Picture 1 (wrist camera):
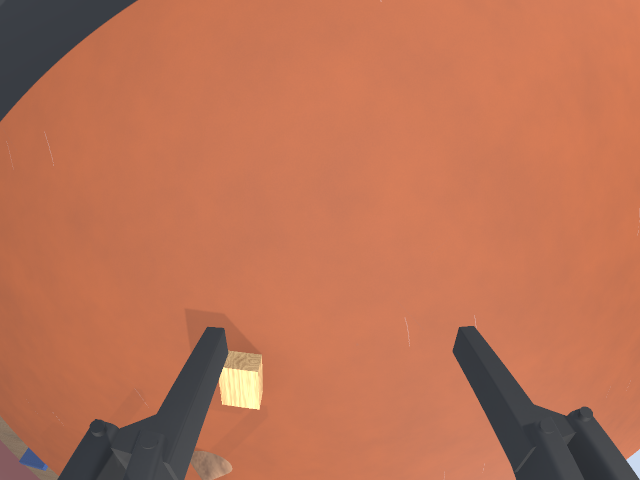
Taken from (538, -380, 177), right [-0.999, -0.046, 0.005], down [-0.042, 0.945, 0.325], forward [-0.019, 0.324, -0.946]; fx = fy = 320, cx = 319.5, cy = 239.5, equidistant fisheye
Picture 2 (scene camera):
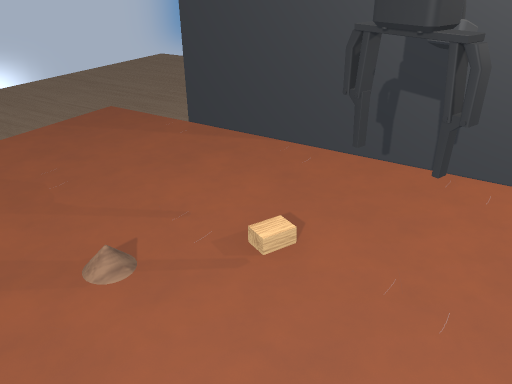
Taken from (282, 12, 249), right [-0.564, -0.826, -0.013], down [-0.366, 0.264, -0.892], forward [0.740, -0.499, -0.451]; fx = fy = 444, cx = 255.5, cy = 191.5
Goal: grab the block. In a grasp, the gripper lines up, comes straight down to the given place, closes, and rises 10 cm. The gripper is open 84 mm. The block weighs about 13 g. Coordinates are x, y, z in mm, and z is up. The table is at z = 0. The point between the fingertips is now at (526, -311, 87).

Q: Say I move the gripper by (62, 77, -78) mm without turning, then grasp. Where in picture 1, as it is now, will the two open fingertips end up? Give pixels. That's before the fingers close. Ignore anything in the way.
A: (181, 352) and (296, 360)

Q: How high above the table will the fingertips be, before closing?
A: 9 mm

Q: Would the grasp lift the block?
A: Yes.

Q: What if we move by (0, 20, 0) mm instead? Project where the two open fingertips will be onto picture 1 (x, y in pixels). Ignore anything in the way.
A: (233, 381) and (443, 378)

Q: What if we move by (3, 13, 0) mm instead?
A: (223, 367) and (441, 366)

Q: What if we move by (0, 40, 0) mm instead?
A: (237, 412) and (430, 410)
